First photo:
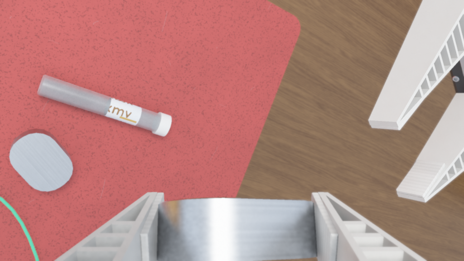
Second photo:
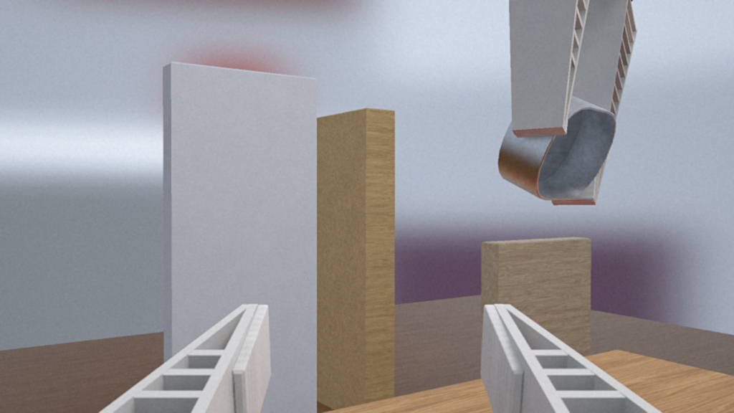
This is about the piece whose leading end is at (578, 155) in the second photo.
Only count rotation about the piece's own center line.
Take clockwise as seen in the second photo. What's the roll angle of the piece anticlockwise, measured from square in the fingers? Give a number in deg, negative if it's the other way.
+28
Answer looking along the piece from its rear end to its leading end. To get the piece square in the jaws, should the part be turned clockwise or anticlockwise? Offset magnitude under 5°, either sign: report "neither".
anticlockwise
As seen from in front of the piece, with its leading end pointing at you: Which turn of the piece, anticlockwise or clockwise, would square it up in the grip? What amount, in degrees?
clockwise, 28°
